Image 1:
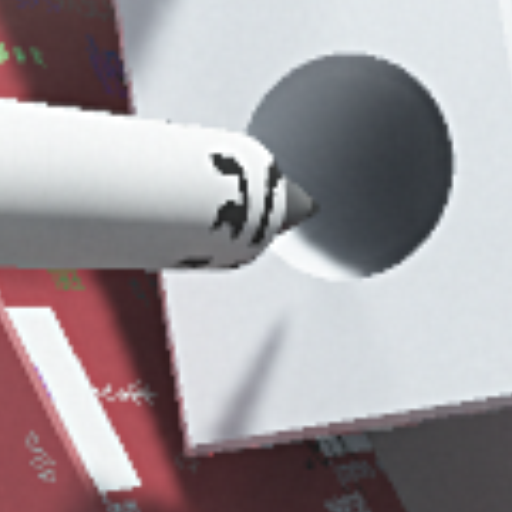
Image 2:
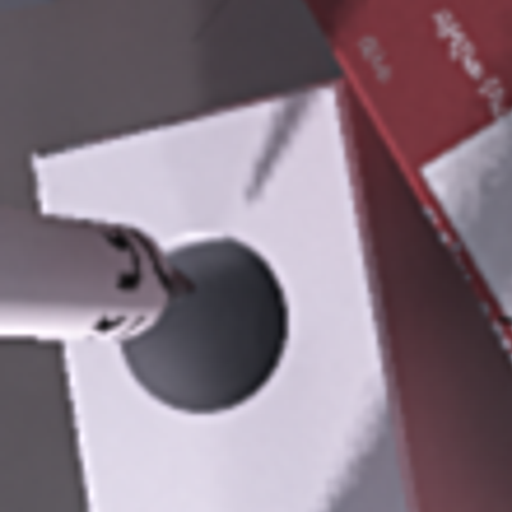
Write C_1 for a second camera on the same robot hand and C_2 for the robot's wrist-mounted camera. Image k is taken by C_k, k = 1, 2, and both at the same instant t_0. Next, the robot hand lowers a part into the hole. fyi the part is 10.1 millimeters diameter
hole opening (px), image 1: (344, 166)
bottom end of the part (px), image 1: (314, 208)
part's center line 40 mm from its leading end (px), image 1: (83, 190)
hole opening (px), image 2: (201, 323)
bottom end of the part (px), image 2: (190, 286)
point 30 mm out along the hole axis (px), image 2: (75, 318)
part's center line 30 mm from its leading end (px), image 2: (61, 276)
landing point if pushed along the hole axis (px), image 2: (208, 288)
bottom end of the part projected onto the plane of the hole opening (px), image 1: (335, 209)
